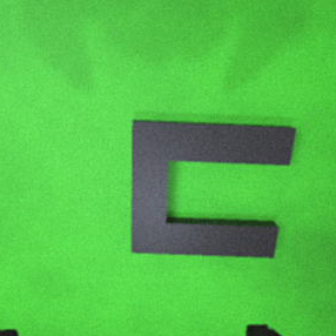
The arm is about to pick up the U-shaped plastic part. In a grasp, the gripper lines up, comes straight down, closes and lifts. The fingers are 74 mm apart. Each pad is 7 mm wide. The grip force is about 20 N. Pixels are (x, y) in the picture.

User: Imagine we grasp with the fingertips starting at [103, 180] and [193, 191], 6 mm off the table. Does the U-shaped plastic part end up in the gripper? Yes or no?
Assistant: Yes
